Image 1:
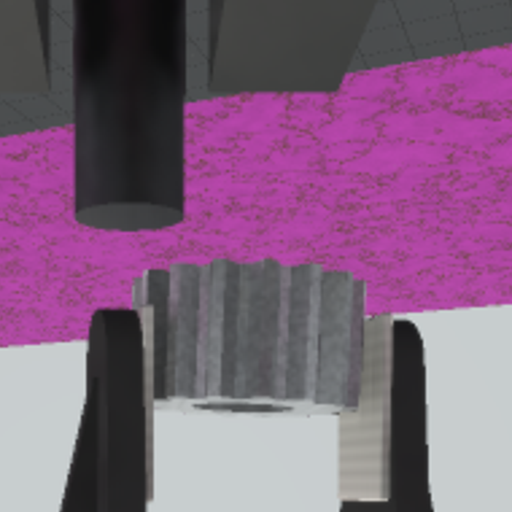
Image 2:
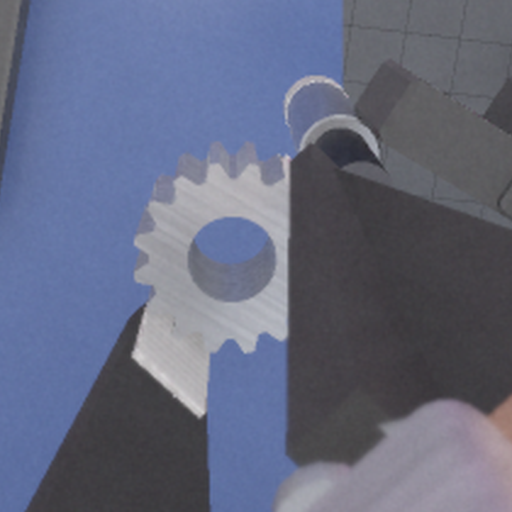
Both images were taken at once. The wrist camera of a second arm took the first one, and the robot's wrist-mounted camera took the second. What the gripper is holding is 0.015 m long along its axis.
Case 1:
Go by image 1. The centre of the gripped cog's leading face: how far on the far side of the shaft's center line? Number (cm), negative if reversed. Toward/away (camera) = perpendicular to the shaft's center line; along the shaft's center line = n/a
1.77

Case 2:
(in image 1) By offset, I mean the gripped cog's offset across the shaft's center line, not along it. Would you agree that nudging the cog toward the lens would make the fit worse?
No

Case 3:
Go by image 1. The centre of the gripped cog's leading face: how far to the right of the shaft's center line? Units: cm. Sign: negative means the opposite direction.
1.40

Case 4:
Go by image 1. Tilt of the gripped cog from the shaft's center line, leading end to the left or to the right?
right

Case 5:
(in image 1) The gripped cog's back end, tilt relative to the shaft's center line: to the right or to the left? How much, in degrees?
2 deg left

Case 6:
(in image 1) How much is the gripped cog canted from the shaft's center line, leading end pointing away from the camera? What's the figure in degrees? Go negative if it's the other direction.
1

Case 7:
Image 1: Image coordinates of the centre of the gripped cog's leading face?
(248, 284)

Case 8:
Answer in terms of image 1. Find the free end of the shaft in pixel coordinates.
(129, 217)

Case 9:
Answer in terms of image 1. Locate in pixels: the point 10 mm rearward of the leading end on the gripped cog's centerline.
(244, 364)

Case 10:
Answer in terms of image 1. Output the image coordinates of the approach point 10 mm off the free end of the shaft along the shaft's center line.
(129, 310)

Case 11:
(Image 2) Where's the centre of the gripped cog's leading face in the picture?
(230, 226)

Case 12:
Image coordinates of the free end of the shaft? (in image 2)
(360, 196)

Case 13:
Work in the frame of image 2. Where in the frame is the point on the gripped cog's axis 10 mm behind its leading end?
(231, 247)

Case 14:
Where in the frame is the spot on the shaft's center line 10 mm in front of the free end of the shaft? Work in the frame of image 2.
(370, 215)

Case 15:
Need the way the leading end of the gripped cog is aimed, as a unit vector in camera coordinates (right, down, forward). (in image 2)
[-0.03, -0.12, 0.99]

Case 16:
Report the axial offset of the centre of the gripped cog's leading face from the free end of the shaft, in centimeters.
0.41

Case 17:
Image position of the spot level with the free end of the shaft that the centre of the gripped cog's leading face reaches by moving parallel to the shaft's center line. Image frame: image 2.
(231, 218)

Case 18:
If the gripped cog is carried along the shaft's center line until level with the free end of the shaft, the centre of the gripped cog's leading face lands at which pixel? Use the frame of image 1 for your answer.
(248, 252)

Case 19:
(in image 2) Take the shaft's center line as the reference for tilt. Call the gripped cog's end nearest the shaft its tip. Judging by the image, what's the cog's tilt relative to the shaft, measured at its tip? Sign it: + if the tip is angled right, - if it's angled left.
-2°

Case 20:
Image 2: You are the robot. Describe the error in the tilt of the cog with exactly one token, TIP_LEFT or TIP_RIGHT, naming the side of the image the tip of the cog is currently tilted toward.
TIP_LEFT

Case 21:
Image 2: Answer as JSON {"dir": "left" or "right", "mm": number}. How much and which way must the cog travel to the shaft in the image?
{"dir": "right", "mm": 22.6}

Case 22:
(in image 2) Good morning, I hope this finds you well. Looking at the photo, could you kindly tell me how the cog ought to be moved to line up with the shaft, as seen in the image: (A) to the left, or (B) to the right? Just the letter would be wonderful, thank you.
B
